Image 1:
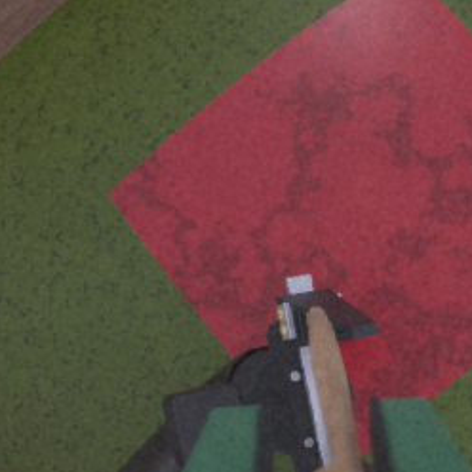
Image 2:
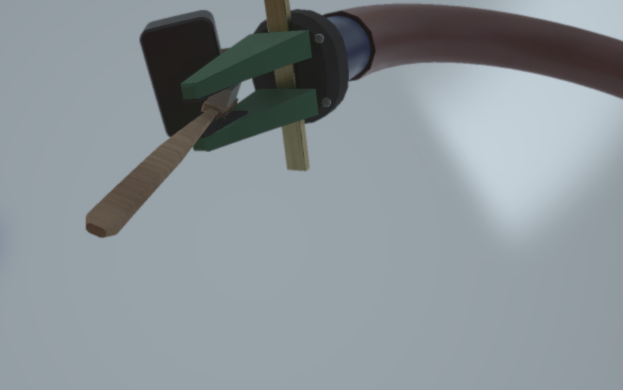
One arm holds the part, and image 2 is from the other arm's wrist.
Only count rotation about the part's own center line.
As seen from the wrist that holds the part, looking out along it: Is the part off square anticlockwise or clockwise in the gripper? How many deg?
anticlockwise, 27°
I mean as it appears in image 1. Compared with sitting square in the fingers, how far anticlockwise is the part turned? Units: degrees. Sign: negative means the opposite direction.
27
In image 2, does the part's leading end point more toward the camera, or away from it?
toward
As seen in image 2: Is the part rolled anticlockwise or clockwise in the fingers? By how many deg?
clockwise, 27°
